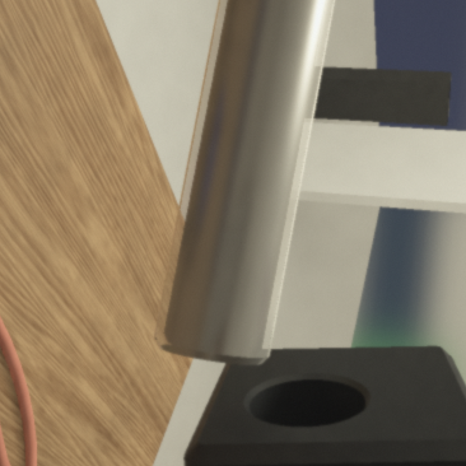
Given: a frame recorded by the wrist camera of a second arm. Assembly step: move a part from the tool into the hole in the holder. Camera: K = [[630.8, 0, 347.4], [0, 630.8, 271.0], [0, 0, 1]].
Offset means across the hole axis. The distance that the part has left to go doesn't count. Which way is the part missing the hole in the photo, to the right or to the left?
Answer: It's missing it to the left.

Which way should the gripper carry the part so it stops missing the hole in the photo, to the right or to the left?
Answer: It should carry it to the right.

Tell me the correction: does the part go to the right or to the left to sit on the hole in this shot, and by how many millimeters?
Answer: To the right, 11.7 millimeters

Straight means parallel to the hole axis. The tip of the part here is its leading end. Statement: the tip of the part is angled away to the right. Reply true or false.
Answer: false

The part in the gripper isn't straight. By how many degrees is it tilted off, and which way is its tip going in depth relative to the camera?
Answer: 14°, tip toward the camera
